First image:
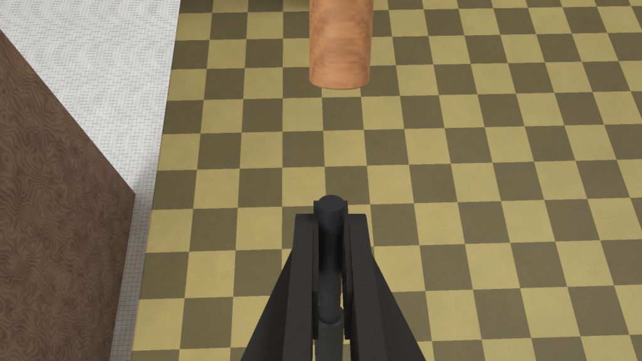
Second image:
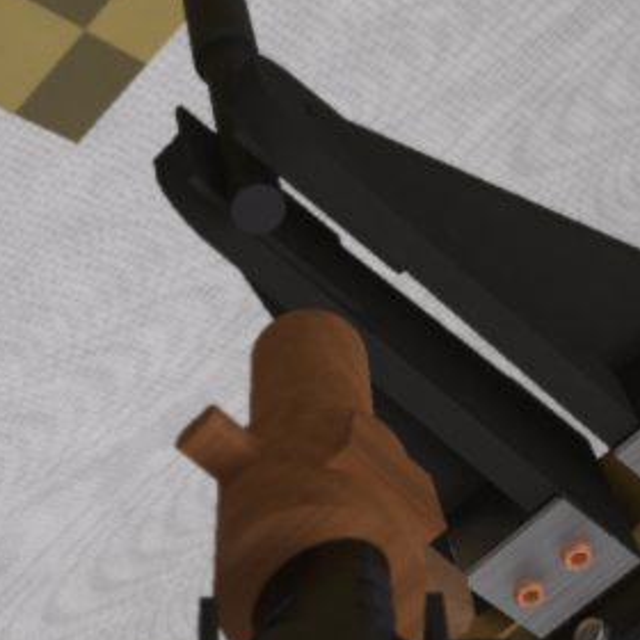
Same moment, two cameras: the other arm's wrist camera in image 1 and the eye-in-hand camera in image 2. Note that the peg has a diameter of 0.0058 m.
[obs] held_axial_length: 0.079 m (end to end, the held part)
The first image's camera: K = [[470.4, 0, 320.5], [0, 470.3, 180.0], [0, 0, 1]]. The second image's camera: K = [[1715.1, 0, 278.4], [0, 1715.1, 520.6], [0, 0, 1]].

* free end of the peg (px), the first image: x=331, y=203
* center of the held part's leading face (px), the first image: x=339, y=81
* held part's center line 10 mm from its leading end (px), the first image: x=340, y=23
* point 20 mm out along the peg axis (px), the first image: x=332, y=124
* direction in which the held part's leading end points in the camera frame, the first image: [-0.01, 0.88, 0.48]
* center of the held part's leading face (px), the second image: x=308, y=361
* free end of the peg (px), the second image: x=258, y=209
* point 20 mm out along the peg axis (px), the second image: x=279, y=307
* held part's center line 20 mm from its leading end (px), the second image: x=314, y=469
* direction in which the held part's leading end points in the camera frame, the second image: [-0.01, -0.52, 0.85]
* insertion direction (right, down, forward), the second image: [-0.11, -0.61, 0.78]
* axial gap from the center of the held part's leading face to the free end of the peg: 29.6 mm
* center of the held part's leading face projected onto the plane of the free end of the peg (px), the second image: x=273, y=209
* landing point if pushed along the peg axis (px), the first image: x=336, y=206

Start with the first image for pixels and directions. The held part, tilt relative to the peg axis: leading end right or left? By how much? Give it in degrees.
0 degrees

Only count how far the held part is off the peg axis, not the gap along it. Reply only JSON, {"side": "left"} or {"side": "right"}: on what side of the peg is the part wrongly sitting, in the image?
{"side": "right"}

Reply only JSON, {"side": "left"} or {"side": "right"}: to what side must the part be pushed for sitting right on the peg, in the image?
{"side": "left"}

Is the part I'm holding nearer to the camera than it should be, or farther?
It's nearer than it should be.

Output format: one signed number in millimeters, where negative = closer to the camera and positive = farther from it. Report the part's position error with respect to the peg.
-1.2

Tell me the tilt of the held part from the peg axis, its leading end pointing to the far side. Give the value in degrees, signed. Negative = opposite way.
-9

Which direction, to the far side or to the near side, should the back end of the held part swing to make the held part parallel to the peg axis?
near side

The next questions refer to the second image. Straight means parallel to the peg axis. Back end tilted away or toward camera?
toward

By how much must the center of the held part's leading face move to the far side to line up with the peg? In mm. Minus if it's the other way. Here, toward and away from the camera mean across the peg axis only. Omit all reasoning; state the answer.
-0.4

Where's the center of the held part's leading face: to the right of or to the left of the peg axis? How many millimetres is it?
1.6 mm right

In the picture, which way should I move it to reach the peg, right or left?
left
